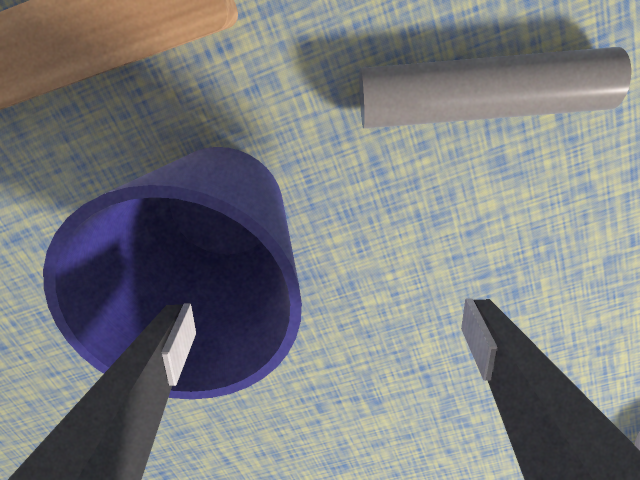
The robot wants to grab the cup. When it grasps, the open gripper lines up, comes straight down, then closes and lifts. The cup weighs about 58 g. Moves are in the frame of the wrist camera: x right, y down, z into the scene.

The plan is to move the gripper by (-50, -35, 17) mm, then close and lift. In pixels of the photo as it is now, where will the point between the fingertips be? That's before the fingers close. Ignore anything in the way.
(194, 216)

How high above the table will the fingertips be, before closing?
36 mm

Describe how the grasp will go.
It's held firmly, and lifts cleanly.
